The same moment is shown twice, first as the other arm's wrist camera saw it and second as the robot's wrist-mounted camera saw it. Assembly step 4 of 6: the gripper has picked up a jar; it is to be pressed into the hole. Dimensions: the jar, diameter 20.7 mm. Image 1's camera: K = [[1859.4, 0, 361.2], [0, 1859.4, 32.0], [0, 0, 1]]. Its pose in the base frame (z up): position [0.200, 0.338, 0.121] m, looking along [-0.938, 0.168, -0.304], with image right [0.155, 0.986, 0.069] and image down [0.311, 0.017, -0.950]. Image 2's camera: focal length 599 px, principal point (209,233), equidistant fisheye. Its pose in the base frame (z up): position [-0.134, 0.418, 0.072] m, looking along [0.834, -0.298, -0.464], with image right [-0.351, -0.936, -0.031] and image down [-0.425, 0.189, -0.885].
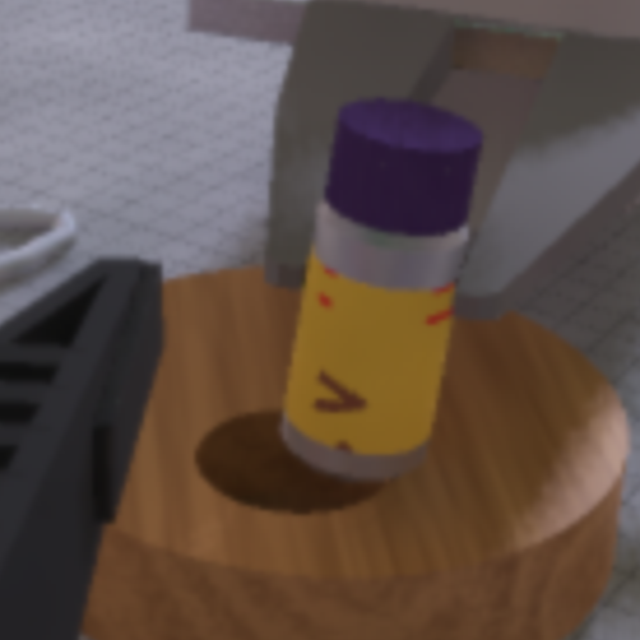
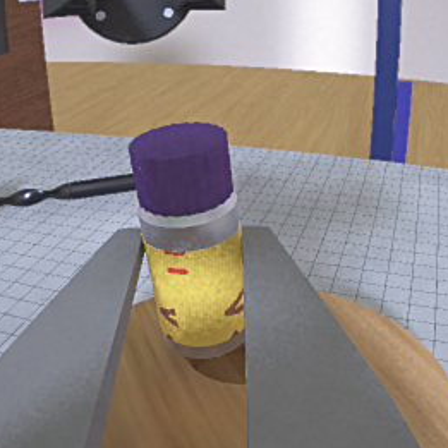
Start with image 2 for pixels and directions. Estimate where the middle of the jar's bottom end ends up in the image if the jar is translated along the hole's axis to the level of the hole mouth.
(208,345)
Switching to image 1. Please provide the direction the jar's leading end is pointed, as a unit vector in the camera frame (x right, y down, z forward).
[-0.16, 0.95, 0.28]
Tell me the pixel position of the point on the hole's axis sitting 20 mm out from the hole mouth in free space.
(302,332)
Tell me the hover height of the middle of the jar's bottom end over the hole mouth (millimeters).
3
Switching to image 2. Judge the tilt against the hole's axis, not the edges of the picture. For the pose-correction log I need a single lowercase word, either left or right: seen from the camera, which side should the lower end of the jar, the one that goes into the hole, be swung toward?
left
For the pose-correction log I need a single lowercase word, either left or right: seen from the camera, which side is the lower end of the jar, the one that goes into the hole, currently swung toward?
right
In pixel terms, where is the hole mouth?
(242,344)
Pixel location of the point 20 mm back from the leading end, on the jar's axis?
(196,265)
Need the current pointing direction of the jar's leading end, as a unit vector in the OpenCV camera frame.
[0.12, 0.86, 0.49]
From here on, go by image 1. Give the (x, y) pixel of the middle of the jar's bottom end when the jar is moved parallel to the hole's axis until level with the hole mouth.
(350,469)
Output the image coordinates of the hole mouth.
(294,458)
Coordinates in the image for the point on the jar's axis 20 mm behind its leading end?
(374,323)
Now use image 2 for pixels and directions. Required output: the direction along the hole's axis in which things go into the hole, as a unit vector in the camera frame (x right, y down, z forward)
[0.03, 0.89, 0.46]
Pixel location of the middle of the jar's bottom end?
(207,335)
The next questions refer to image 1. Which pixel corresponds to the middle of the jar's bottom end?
(351,451)
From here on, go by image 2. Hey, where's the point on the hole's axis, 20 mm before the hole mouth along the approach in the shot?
(242,274)
